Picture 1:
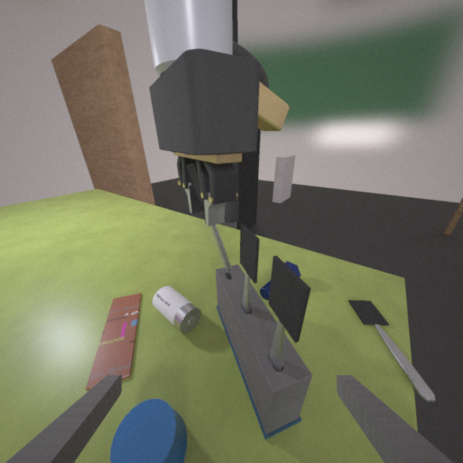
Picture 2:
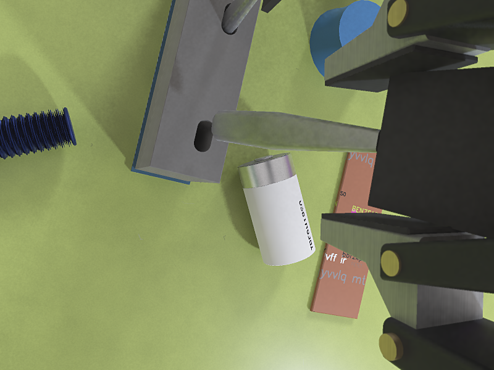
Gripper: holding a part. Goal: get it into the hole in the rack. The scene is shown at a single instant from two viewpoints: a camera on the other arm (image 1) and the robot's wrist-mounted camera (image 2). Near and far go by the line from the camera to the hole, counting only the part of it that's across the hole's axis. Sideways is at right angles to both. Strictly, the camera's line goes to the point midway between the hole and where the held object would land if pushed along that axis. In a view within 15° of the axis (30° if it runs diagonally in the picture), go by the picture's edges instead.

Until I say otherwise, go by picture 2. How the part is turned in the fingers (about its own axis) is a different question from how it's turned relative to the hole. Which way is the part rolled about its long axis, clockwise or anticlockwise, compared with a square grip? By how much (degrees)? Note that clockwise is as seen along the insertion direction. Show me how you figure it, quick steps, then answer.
Across its leading end, its midline runs from [214, 133] to [216, 115]
Square in the fingers, that would run from [214, 134] to [216, 115]
So it's rolled about 2° clockwise
Answer: clockwise, 2°
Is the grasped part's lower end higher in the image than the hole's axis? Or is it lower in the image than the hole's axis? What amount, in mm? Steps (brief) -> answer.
Leading end at [215, 125], hole at [204, 135]
Gap along the axis ≈ 11.7 mm
Pushed straight in, it lands at [207, 128]
Its miss has a component of 5.7 px toward the top of the picture
Scale that way ≈ 2.39 px/mm
Offset = 5.7 / 2.39 = 2.4 mm
Answer: higher, 2.4 mm
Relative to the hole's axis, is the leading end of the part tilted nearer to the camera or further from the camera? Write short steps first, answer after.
Leading end at [215, 125]
50 mm back along its center line: [300, 133]
If it were straight, that would be at [268, 102]
The difference has a component of 22.6 px further from the camera
At about 3.19 px/mm, that's 22.6 / 3.19 = 7.1 mm
Its tail end leans asin(7.1 / 50) = 8° that way, so its leading end points nearer to the camera
Answer: nearer
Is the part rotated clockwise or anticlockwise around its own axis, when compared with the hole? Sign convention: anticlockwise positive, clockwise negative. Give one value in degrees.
9
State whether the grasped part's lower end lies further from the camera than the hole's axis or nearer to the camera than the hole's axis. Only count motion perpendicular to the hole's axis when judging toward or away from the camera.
further
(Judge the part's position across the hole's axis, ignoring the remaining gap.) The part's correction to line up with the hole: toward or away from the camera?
Toward
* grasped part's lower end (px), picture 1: [229, 269]
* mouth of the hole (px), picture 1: [228, 275]
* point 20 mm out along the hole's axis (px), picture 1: [228, 261]
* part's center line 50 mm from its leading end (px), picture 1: [214, 231]
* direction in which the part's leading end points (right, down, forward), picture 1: [0.29, 0.86, 0.43]
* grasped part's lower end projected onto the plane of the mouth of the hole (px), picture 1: [229, 277]
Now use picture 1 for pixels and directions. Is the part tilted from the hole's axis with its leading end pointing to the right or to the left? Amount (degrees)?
right, 16°
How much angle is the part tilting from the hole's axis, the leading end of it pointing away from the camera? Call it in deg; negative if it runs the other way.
-1
